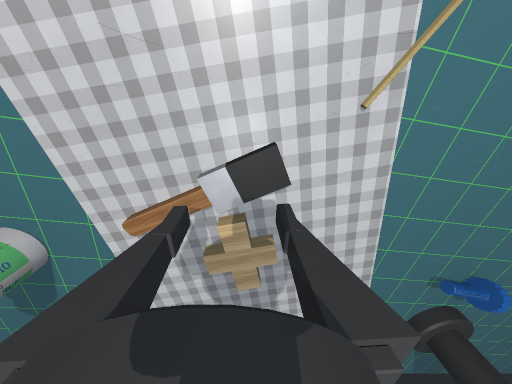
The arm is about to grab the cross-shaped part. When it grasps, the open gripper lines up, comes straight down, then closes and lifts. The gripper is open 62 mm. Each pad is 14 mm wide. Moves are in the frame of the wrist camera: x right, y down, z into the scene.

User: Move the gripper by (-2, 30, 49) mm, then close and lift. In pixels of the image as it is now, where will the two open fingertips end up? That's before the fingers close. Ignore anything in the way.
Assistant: (206, 239) and (268, 237)

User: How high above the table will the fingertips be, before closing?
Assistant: 11 mm

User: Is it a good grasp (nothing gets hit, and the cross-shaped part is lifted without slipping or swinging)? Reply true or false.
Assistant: false
